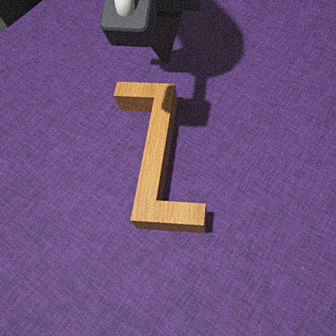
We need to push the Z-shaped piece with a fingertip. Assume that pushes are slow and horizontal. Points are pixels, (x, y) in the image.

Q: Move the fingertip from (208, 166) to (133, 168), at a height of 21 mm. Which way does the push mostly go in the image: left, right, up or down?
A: left

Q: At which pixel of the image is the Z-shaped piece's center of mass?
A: (157, 151)

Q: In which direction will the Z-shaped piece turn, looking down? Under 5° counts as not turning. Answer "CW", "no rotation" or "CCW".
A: CW
